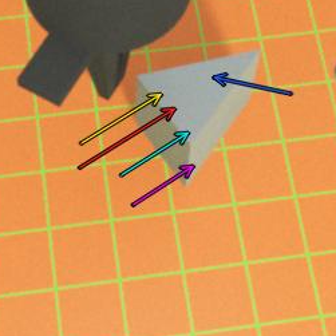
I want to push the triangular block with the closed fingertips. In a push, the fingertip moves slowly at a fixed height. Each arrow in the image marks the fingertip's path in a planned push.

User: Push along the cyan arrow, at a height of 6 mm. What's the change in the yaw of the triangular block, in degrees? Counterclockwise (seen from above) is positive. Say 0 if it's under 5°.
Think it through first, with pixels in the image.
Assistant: The push goes from (121, 175) to (187, 133).
In the image, it goes mostly right.
The center of mass is at (193, 113). Projected to the push's height, it's at (191, 129).
The push's line passes through the center of mass.
Pushing right, through the center of mass, slides it with almost no turn.
Answer: 0
